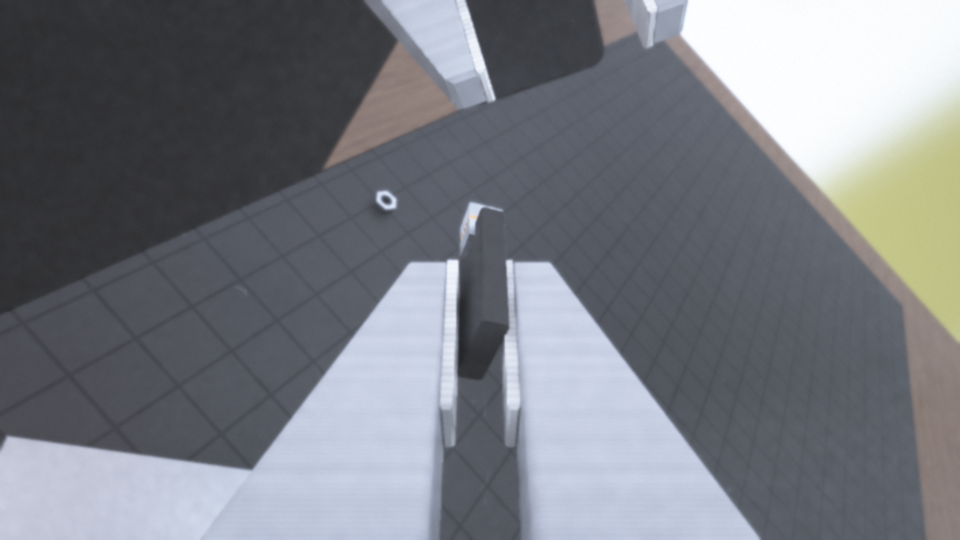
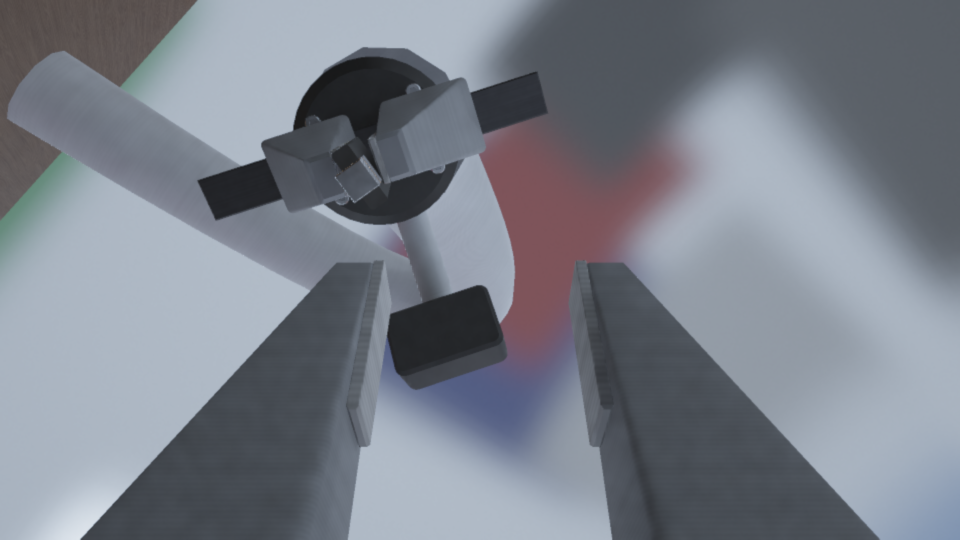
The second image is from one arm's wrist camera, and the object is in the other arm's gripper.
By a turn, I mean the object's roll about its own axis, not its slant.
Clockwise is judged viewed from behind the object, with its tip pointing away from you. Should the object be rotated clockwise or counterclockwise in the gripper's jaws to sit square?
Counterclockwise

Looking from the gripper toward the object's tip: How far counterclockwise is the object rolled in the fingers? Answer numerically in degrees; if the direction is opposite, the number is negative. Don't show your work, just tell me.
-17

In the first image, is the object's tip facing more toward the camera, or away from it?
Away

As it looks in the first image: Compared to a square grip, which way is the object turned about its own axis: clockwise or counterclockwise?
Clockwise

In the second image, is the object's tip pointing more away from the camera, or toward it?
Toward

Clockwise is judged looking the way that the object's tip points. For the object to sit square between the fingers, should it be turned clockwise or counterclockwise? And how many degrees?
Counterclockwise, 17 deg
